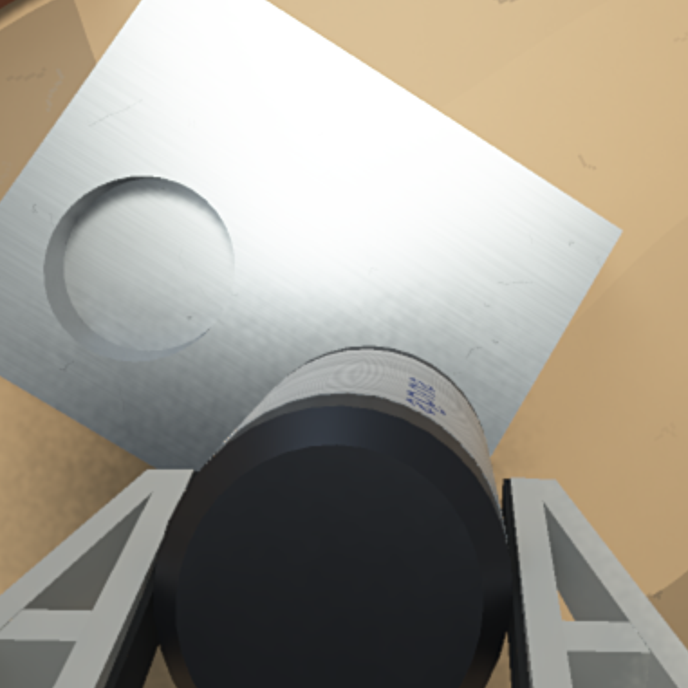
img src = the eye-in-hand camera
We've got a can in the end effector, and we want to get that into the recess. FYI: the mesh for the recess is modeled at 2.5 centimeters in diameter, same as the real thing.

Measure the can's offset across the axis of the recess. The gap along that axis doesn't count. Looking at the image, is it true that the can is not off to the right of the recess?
No

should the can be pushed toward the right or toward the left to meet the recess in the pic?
toward the left

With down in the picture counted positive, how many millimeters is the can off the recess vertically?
16.3 mm

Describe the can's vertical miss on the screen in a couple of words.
Too far down

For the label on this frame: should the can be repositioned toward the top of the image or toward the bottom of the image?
Top

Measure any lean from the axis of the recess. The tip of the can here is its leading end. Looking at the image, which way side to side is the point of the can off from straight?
Right
